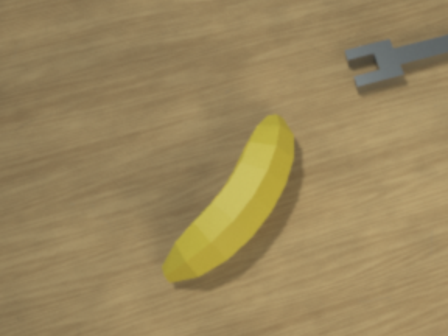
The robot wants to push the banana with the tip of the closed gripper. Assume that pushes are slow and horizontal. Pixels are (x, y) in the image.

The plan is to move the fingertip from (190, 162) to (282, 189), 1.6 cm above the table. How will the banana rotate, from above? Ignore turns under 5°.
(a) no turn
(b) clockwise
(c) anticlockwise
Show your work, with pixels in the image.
In the image, it goes mostly right.
The center of mass is at (241, 196).
The push's line passes above the center of mass.
Pushing right, above the center of mass, turns it clockwise.
Answer: b
